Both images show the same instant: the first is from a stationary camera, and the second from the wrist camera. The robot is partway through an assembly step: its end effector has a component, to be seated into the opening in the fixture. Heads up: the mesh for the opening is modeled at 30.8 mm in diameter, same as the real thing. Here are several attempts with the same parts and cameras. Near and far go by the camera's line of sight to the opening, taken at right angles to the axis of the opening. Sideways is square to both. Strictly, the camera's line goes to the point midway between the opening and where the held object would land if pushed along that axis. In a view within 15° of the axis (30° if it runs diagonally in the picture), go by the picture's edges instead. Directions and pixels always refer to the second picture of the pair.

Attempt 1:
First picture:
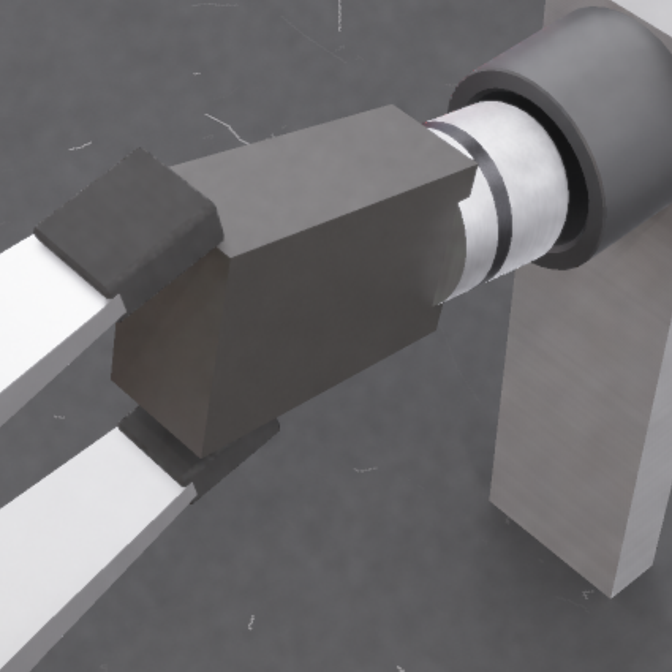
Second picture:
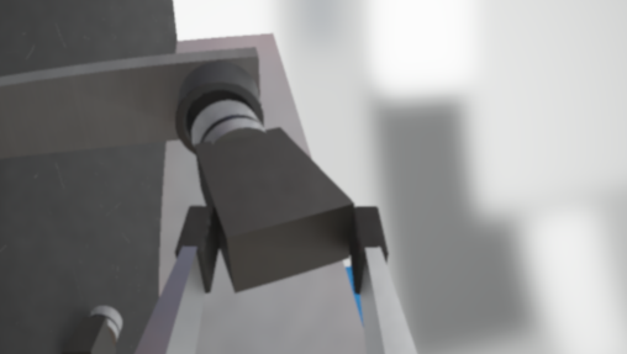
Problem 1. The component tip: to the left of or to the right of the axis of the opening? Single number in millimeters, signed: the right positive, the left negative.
1.7
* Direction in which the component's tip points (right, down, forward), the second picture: [-0.39, -0.48, 0.79]

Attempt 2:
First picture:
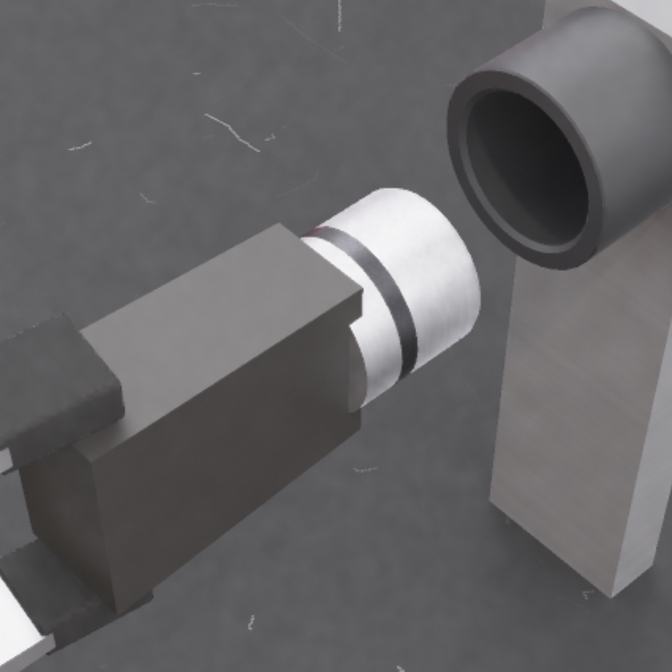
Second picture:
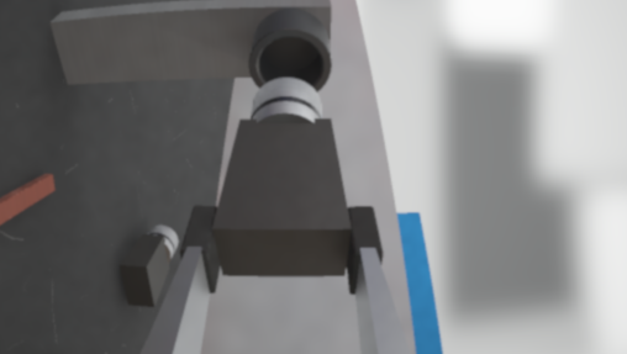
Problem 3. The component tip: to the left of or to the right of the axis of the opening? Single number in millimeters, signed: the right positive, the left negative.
-0.9
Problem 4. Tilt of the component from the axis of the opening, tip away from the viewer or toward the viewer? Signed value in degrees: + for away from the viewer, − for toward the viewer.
0
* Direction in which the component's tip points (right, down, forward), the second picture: [0.00, -0.63, 0.78]

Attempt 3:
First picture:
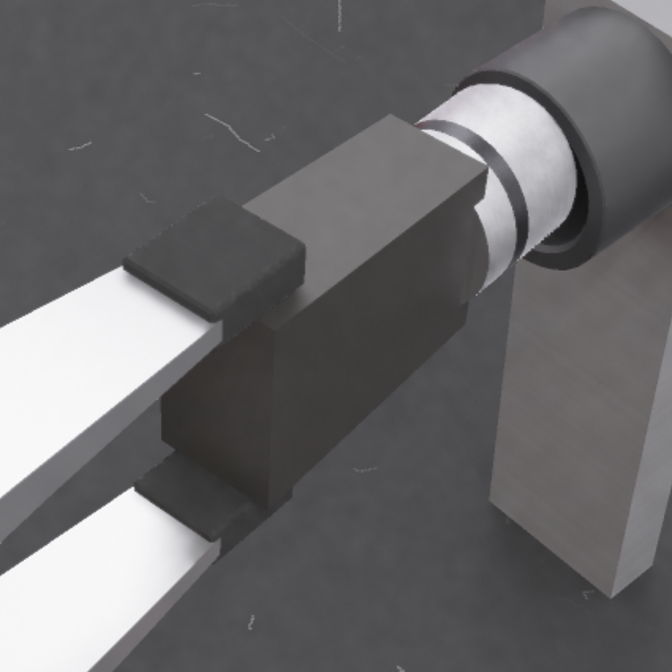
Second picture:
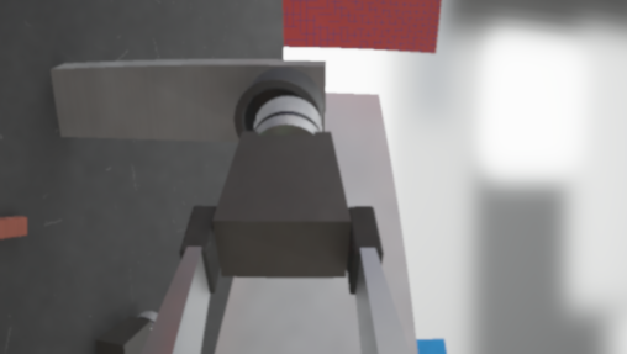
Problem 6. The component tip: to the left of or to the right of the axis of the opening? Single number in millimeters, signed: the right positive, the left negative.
5.3
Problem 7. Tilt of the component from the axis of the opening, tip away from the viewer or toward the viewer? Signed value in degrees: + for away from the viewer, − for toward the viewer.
-6
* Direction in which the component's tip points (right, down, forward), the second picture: [0.00, -0.51, 0.86]

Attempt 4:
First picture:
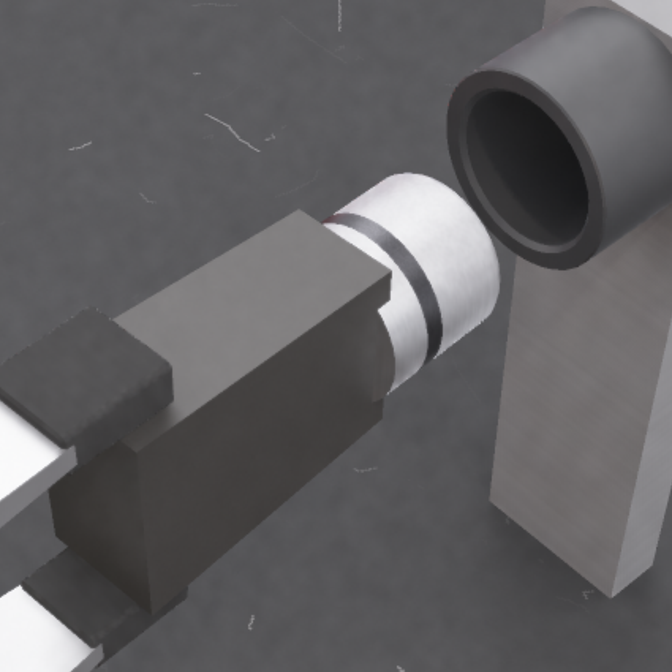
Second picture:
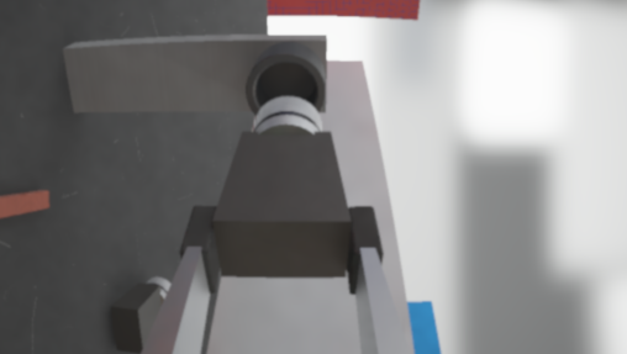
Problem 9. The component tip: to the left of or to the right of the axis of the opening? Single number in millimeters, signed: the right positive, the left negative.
3.9
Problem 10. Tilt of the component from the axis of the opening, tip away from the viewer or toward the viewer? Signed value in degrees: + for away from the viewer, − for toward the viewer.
-4
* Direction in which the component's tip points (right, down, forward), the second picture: [0.00, -0.51, 0.86]

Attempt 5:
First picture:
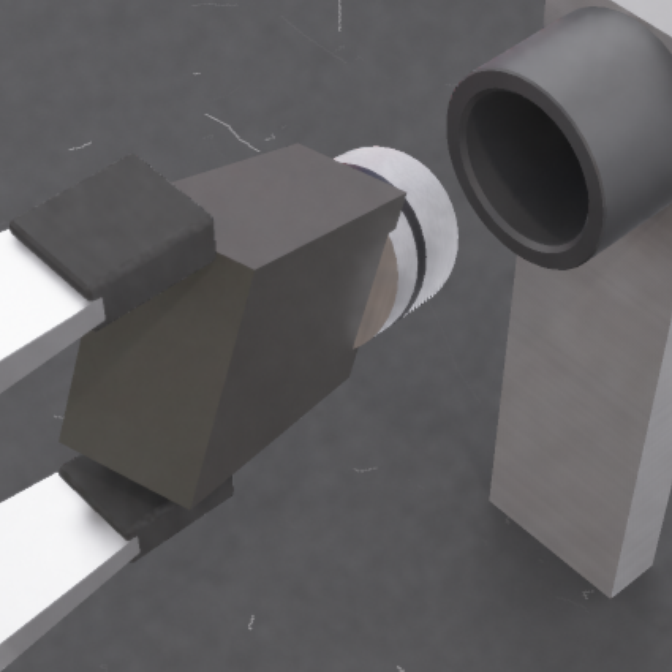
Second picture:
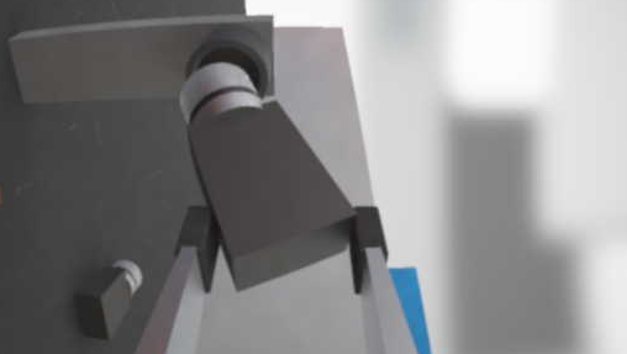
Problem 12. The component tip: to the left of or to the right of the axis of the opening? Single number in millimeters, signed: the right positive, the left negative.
-3.0
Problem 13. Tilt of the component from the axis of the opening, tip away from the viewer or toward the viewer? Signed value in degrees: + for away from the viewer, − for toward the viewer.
-6
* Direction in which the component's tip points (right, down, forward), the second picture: [-0.42, -0.70, 0.58]
